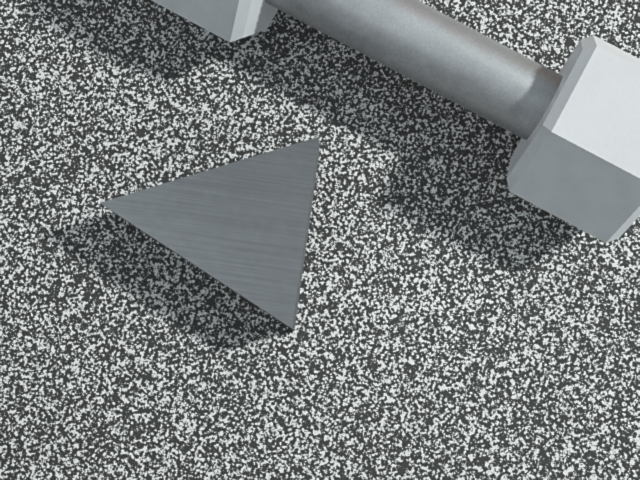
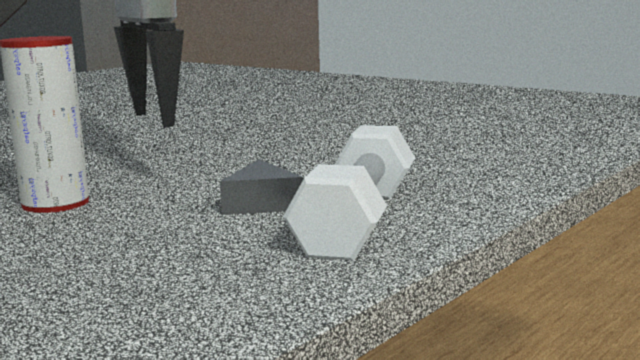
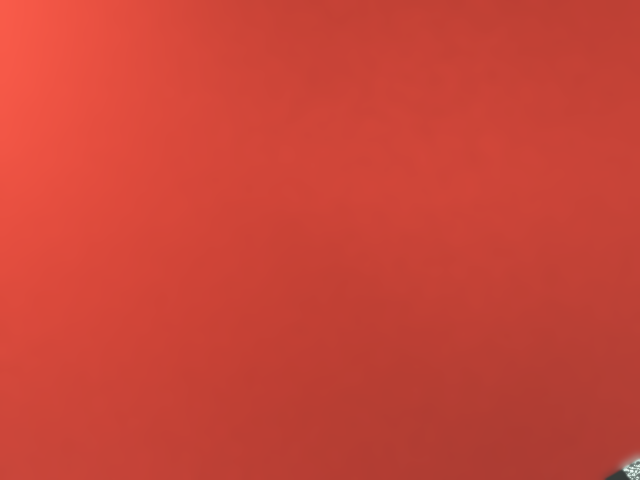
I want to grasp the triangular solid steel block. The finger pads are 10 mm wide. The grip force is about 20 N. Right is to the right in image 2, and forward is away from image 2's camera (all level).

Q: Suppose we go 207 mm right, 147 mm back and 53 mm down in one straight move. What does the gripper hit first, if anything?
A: The can
